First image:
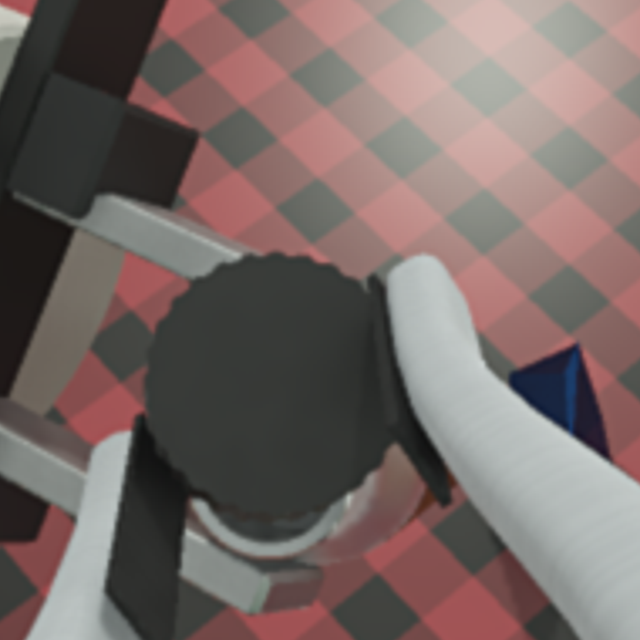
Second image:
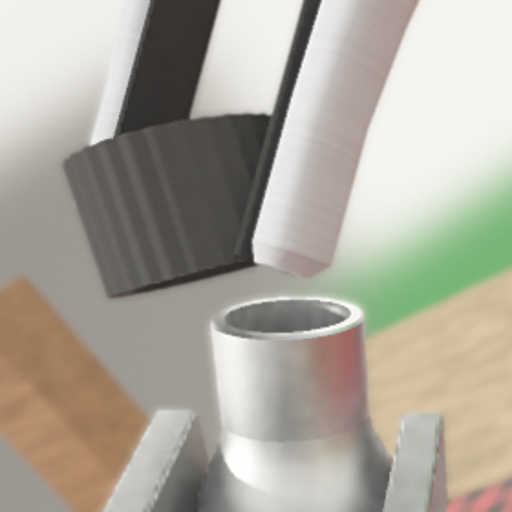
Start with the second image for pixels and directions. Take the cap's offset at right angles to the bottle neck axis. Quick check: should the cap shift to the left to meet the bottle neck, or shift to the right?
It should shift to the right.

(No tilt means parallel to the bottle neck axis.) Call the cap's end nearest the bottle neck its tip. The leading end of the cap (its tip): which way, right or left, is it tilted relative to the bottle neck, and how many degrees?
Right, 12°

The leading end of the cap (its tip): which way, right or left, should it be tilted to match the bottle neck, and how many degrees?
Left, 12°

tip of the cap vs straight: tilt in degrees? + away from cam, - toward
-16°

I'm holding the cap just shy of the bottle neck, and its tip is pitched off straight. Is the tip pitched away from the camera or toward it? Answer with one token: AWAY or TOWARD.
TOWARD
